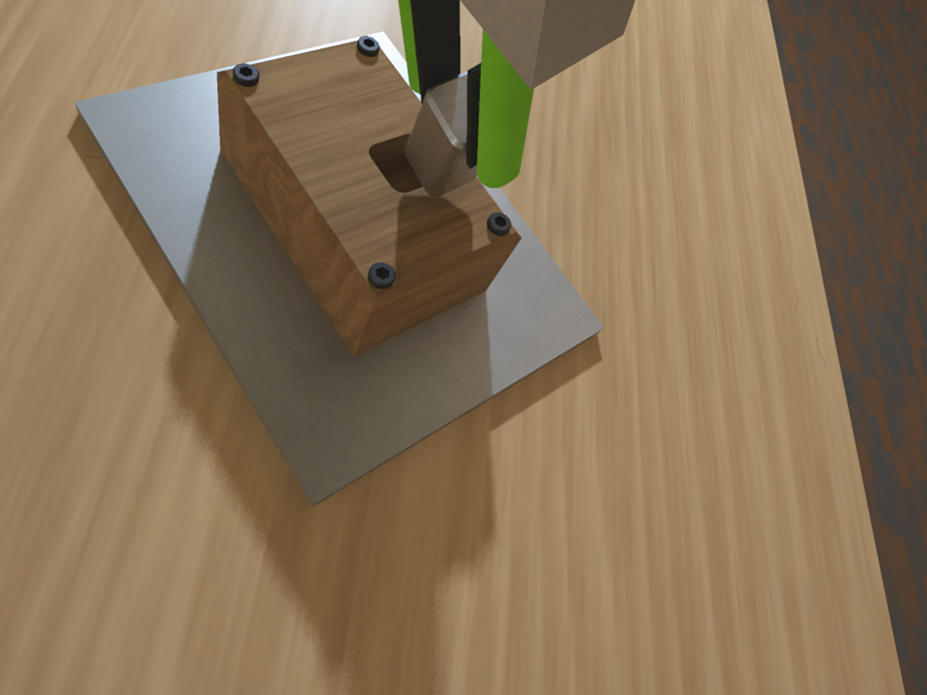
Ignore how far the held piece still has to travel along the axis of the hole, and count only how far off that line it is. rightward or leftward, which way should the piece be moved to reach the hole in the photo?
leftward

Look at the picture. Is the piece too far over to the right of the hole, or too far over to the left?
right

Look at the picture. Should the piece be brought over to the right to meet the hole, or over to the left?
left

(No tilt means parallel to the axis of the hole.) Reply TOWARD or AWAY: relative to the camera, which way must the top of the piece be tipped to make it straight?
AWAY

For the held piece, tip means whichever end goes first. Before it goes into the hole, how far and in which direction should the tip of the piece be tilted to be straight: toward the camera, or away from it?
16° toward the camera

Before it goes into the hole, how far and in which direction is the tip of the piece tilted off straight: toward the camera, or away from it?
16° away from the camera
